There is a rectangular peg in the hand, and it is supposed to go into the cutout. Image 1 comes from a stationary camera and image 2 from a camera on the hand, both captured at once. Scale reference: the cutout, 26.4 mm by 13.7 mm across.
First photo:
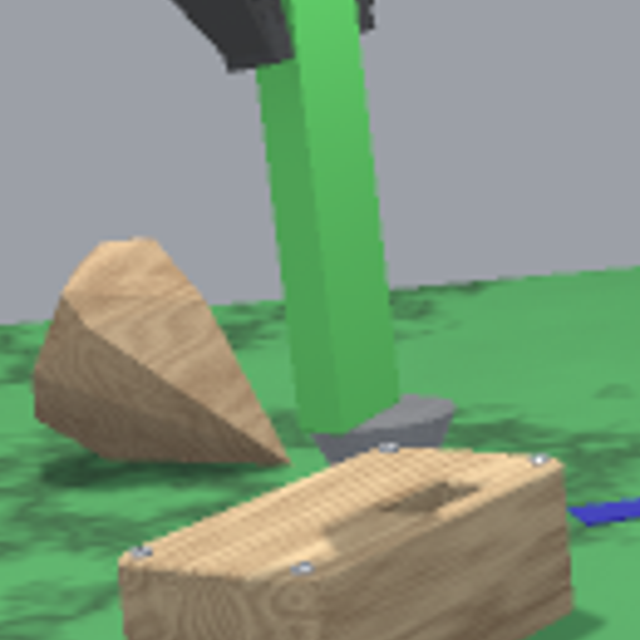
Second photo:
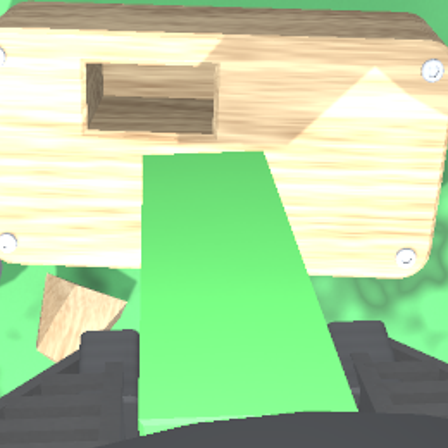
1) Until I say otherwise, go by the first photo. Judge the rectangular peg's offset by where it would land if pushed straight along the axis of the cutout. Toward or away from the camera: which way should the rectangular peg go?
Away from the camera

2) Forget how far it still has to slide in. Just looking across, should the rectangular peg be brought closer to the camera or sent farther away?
farther away

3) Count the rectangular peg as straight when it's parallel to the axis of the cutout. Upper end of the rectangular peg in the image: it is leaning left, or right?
left

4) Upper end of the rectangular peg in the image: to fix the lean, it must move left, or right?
right

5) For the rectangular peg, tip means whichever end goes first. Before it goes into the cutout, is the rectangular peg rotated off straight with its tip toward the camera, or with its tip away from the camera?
It's rotated with its tip away from the camera.

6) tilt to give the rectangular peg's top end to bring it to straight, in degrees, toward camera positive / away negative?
-4°

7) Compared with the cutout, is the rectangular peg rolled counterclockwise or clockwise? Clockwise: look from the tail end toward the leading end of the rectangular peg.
Counterclockwise

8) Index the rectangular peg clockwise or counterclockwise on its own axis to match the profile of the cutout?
Clockwise
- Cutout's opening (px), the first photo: [430, 495]
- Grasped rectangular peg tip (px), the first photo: [351, 417]
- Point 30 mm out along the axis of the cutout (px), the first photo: [418, 356]
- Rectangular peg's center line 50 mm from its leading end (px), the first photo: [323, 183]
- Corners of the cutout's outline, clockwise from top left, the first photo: [368, 509], [437, 478], [491, 482], [423, 514]
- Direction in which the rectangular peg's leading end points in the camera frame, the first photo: [0.10, 0.97, 0.21]
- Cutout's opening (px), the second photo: [149, 100]
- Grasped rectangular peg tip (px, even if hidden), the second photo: [203, 178]
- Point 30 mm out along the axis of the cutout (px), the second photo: [137, 141]
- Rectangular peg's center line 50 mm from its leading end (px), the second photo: [218, 275]
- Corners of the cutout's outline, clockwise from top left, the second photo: [84, 63], [215, 67], [212, 135], [86, 131]
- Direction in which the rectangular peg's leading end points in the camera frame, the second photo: [-0.02, -0.49, 0.87]
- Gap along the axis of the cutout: 19.1 mm
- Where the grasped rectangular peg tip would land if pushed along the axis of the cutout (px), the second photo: [205, 150]
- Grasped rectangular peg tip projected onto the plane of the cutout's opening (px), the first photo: [359, 506]

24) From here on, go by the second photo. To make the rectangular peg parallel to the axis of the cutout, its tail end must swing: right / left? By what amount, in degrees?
Left, 4°

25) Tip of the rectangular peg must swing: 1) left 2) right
2

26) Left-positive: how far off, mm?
-13.4 mm

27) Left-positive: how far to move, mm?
13.4 mm

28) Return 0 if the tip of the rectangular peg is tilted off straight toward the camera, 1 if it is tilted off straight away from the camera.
1

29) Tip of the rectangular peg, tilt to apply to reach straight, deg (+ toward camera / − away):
2°
